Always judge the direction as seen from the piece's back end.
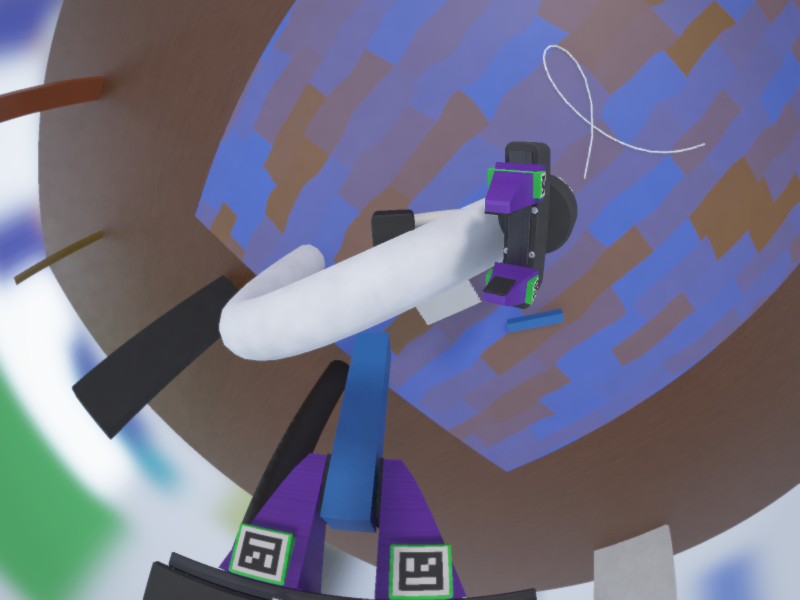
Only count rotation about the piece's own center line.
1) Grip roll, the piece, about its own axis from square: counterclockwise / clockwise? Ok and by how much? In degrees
Counterclockwise, 5 degrees
